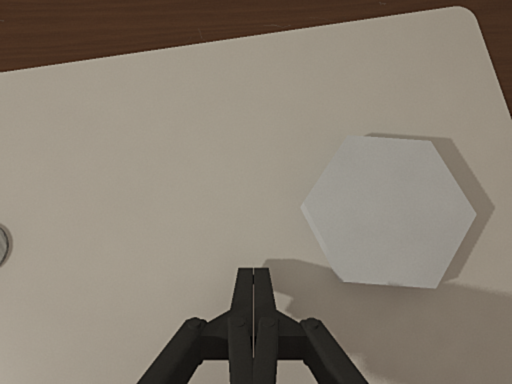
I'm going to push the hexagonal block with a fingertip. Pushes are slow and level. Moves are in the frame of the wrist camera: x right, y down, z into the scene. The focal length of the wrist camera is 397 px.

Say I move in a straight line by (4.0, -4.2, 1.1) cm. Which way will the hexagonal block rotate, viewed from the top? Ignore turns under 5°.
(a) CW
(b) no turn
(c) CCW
a

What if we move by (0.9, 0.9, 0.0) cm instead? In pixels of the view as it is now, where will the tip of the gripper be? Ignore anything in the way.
(274, 299)

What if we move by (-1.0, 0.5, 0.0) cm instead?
(231, 289)

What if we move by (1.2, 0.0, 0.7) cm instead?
(278, 274)
